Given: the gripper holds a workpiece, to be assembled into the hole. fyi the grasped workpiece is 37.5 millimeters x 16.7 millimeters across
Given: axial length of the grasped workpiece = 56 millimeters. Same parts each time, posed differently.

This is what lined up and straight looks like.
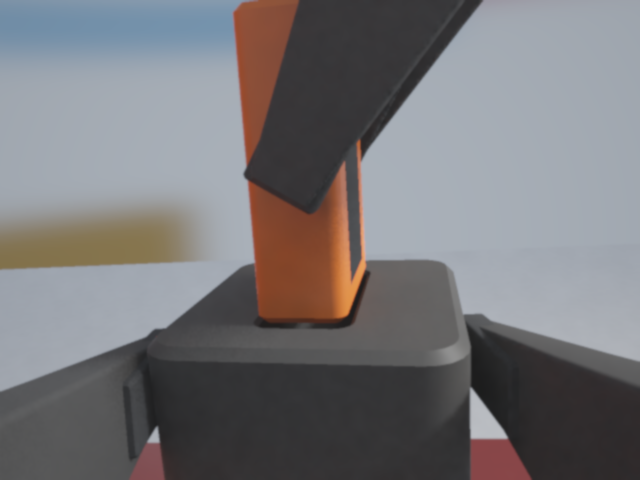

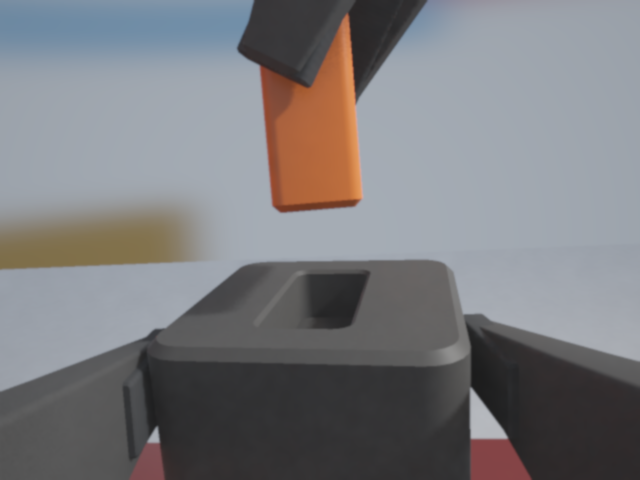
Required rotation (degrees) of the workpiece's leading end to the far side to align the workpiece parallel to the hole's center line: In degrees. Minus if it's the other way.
8
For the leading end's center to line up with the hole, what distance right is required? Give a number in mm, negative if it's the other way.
-1
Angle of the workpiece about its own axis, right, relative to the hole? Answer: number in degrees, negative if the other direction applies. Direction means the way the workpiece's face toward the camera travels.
12
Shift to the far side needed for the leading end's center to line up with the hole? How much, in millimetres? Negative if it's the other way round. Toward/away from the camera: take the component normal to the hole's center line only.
-4
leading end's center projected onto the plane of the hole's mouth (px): [322, 289]
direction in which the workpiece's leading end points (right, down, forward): [0.08, 0.99, 0.07]
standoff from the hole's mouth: 18 mm

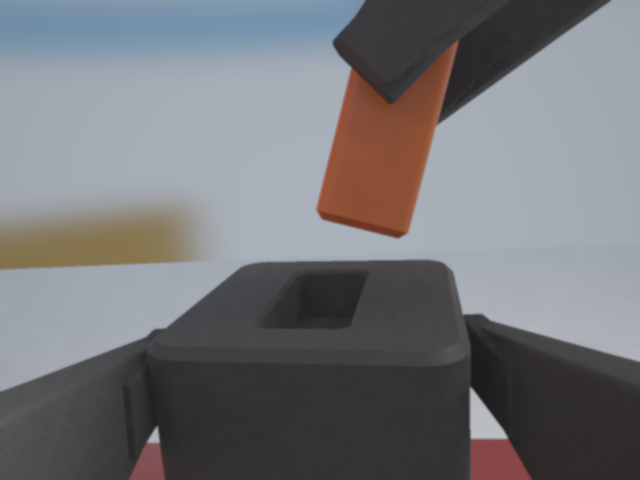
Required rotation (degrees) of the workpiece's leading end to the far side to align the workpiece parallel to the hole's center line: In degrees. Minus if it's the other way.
9
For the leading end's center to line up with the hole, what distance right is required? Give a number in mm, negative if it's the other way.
-8
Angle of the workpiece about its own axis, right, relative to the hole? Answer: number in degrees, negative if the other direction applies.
9
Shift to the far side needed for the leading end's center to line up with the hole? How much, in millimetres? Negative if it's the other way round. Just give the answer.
2
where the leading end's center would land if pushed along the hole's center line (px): [358, 295]
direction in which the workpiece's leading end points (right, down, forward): [-0.24, 0.97, 0.06]
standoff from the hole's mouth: 15 mm

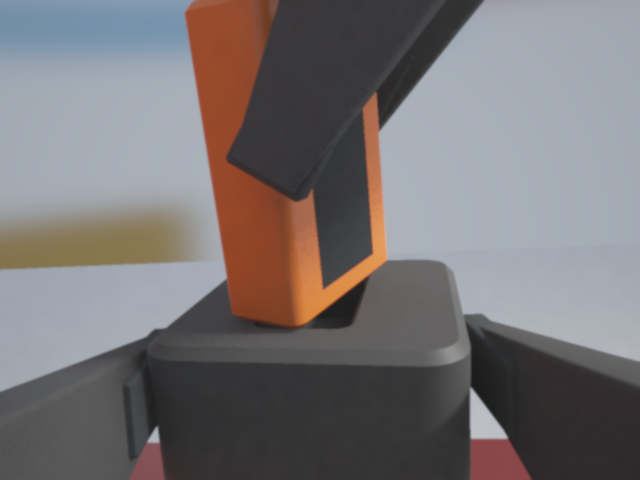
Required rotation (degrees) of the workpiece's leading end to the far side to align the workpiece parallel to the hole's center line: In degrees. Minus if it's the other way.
-5
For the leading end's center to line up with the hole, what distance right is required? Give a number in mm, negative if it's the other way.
0
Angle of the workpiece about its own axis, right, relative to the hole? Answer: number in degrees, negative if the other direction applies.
-22
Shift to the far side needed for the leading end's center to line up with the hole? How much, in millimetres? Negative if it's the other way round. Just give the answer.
2
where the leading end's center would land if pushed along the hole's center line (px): [317, 297]
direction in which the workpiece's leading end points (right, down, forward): [0.10, 0.95, 0.29]
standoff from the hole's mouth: 2 mm

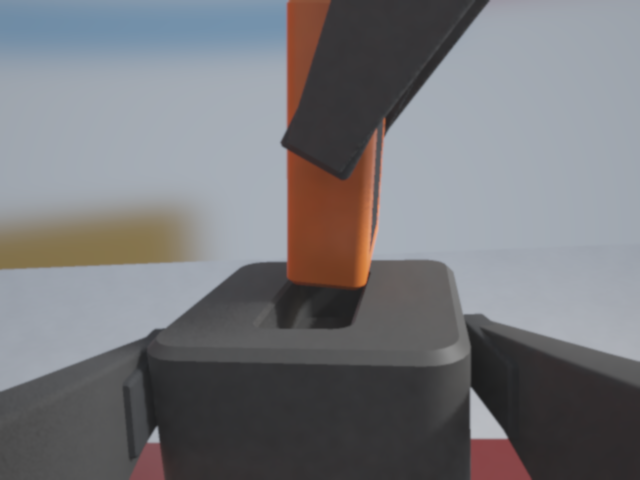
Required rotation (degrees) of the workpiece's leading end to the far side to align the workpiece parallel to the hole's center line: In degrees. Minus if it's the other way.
-10
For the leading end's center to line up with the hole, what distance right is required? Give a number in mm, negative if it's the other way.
-5
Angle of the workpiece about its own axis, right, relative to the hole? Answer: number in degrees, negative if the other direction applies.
0
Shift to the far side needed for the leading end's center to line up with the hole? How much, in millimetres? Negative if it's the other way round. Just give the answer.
-14
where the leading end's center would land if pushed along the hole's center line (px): [338, 275]
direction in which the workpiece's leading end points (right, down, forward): [-0.02, 0.93, 0.37]
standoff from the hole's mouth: 5 mm
